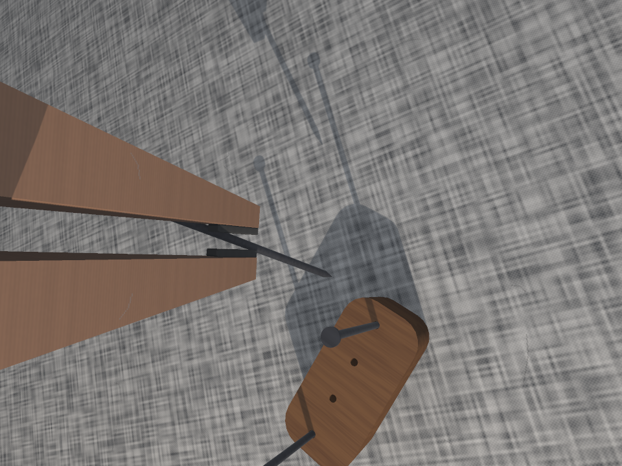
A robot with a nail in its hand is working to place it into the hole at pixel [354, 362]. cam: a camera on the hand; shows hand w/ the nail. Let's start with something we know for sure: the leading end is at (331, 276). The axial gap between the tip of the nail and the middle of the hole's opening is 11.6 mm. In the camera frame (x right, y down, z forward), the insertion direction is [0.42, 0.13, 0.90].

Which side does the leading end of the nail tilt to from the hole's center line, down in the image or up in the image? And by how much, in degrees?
down, 17 deg
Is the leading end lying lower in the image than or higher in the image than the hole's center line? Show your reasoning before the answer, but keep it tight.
Leading end at (331, 276), hole at (354, 362)
Gap along the axis ≈ 11.6 mm
Pushed straight in, it lands at (343, 277)
Its miss has a component of 85.0 px up in the image
Scale that way ≈ 2.88 px/mm
Offset = 85.0 / 2.88 = 29.5 mm
So: higher
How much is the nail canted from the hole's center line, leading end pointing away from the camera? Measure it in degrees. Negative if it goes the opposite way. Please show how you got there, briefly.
Leading end at (331, 276)
50 mm back along its center line: (200, 227)
If it were straight, that would be at (249, 268)
The difference has a component of 55.9 px farther from the camera
At about 3.46 px/mm, that's 55.9 / 3.46 = 16.2 mm
Its tail end leans asin(16.2 / 50) = 19° that way, so its leading end points closer to the camera
So: -19
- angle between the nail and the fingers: 22 deg
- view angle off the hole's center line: 21 deg
